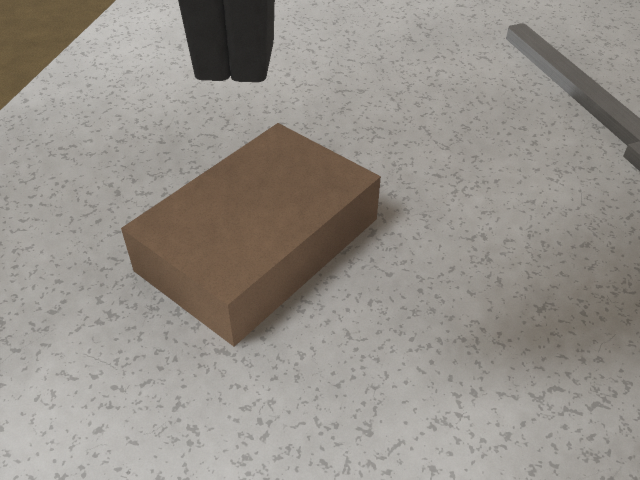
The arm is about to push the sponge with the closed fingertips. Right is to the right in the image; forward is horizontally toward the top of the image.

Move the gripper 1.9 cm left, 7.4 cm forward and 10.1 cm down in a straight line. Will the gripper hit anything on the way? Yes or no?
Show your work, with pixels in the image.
Path of the gripper's tip: (235, 58) to (226, 178)
Height above the table: 16.3 cm to 6.1 cm
Nothing is in the way.
Answer: No
